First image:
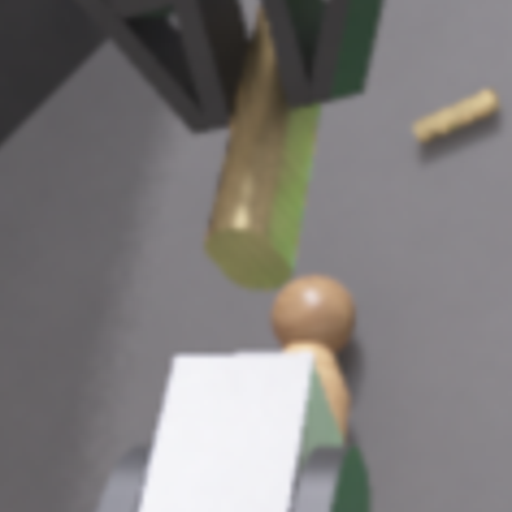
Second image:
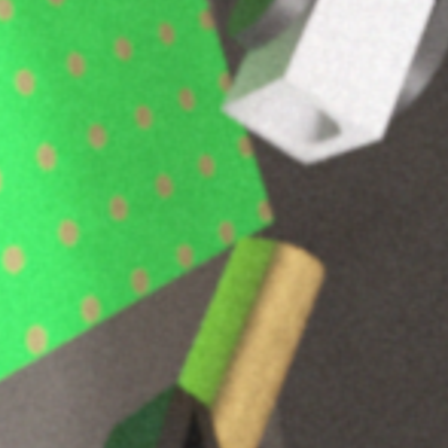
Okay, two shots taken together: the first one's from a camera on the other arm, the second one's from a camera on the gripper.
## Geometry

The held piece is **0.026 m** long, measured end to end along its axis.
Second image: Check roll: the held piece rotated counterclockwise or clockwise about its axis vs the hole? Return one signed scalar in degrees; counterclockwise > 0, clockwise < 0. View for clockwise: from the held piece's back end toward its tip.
-19
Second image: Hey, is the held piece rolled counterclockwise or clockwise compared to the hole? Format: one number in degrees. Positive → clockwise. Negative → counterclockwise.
19
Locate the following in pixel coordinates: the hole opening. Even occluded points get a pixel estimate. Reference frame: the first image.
(263, 401)
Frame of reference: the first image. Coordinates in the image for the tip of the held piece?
(249, 260)
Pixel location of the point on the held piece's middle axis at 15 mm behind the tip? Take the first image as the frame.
(277, 114)
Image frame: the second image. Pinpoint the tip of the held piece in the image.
(280, 256)
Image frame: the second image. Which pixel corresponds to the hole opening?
(296, 122)
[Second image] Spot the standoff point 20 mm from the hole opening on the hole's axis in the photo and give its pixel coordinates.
(200, 345)
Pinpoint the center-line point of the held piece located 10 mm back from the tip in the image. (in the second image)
(231, 377)
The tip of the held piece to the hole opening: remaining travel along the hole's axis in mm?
11.1 mm
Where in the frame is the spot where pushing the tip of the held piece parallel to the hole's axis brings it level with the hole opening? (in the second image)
(330, 135)
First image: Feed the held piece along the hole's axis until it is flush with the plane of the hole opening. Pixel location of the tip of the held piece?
(221, 392)
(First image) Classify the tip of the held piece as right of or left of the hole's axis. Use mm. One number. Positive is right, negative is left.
-2.8
